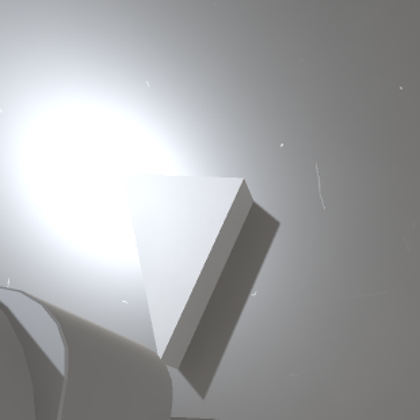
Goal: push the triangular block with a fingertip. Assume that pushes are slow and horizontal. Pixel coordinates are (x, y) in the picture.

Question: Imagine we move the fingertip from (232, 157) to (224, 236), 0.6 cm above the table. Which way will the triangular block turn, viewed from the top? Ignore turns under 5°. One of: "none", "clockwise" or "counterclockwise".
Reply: clockwise
